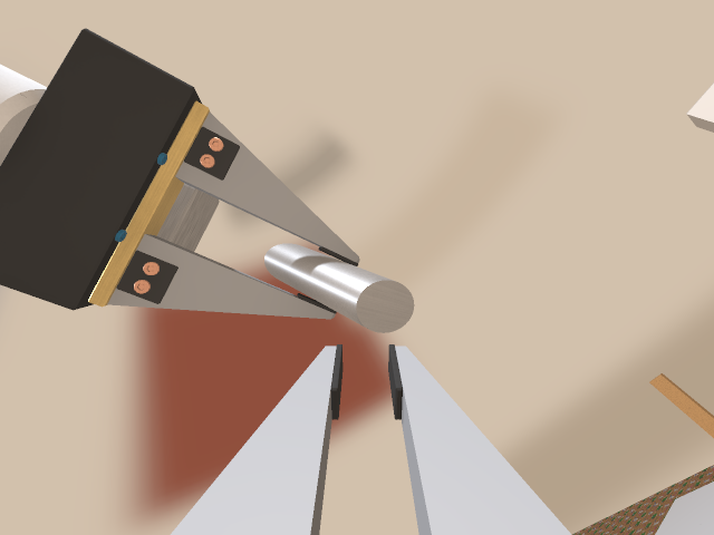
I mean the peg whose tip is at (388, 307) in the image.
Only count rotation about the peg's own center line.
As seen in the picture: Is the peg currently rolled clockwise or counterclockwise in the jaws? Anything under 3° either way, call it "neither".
Counterclockwise
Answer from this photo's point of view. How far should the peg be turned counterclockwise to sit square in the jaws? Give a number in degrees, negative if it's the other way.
-5
